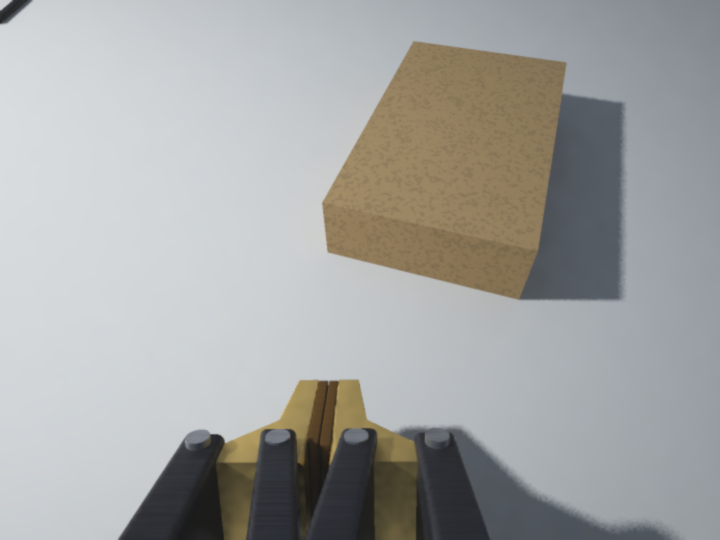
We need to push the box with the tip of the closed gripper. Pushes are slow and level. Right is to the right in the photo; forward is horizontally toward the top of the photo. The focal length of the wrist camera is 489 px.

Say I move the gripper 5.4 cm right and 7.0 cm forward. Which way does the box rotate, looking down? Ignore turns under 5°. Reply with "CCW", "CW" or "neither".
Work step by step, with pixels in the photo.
The push goes from [330, 414] to [496, 213].
In the photo, it goes mostly up.
The center of mass is at [457, 149]. Projected to the push's height, it's at [458, 143].
The push's line passes right of the center of mass.
Pushing up, right of the center of mass, turns it counterclockwise.
Answer: CCW
